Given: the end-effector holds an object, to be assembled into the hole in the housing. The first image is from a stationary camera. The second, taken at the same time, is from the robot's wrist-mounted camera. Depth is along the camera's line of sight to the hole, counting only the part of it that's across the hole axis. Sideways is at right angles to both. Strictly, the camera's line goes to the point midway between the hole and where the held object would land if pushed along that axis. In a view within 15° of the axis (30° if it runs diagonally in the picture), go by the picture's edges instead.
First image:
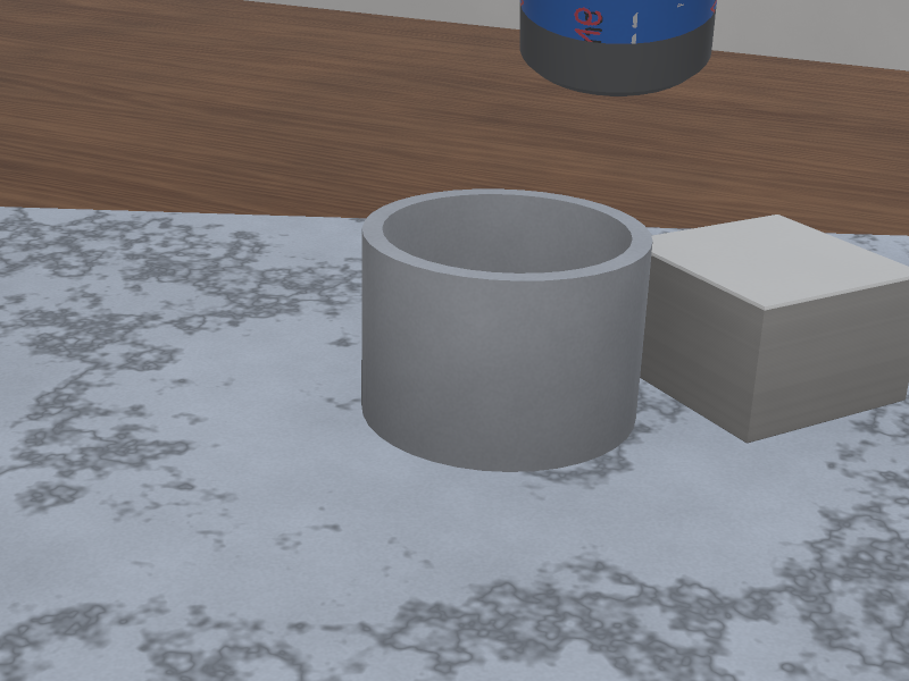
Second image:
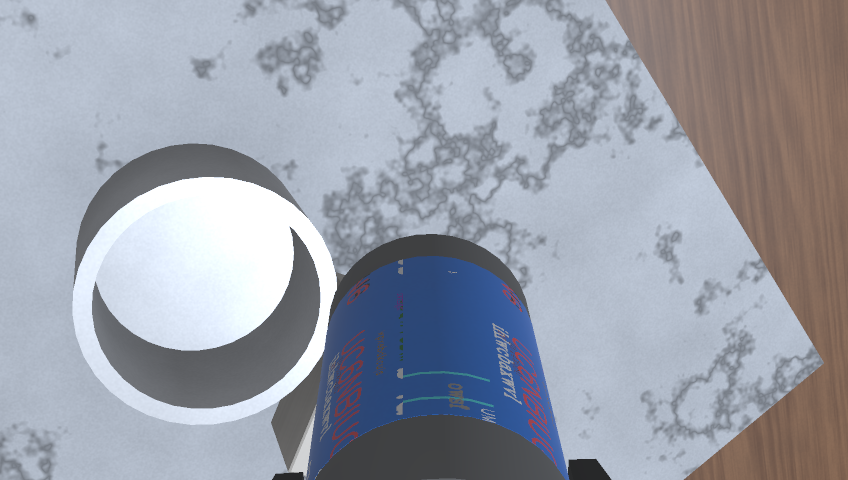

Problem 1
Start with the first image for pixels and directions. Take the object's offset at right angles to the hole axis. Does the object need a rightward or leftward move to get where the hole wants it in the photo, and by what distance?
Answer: Leftward, 21.3 mm

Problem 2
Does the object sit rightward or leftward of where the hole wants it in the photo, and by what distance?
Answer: Rightward, 21.3 mm

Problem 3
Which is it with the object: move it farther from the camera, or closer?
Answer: Move it closer to the camera, 39.6 mm.

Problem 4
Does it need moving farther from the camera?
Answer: No.

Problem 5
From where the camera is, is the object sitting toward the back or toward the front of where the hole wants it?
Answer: back

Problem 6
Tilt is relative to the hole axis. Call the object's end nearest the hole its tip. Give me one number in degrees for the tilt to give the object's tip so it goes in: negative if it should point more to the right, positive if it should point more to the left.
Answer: +2°

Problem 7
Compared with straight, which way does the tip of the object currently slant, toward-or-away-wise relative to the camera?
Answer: Away from the camera

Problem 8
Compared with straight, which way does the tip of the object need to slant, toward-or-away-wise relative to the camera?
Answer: Toward the camera

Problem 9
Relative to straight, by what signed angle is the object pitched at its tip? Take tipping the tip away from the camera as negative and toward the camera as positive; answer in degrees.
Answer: -17°
